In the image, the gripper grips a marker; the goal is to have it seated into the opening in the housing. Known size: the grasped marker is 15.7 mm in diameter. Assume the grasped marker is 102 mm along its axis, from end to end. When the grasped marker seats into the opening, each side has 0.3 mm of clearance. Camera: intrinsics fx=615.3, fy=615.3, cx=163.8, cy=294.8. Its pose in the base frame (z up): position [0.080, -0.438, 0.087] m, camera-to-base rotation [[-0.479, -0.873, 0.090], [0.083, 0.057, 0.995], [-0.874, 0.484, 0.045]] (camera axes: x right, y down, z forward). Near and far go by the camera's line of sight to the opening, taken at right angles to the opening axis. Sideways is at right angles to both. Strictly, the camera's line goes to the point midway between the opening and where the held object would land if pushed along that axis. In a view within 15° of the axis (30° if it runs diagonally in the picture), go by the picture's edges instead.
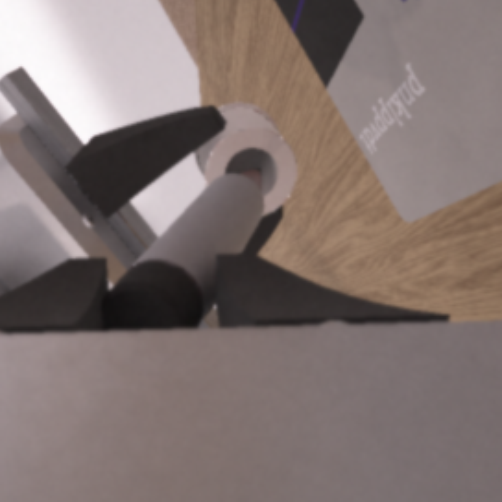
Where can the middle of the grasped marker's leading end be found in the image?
(258, 170)

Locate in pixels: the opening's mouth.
(251, 174)

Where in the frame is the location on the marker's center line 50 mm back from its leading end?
(218, 223)

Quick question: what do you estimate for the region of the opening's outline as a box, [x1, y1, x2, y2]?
[224, 147, 278, 200]

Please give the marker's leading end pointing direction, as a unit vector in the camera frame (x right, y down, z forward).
[0.32, -0.42, 0.85]

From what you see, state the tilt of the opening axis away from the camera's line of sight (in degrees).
17 degrees

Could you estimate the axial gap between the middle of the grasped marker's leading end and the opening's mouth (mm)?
1.6 mm

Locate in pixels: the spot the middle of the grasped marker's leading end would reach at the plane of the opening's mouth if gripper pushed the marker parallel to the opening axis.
(258, 168)

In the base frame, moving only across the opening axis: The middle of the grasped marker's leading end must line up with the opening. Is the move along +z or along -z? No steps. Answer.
+z

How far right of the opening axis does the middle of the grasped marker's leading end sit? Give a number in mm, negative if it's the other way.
+2.6

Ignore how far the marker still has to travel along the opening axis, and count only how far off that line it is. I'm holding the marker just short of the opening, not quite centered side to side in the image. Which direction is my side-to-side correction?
Leftward.

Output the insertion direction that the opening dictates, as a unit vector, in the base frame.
[0.46, 0.87, -0.16]

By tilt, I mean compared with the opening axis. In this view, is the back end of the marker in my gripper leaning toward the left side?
Yes

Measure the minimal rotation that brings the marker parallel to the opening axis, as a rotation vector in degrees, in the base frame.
[14, -9, -8]
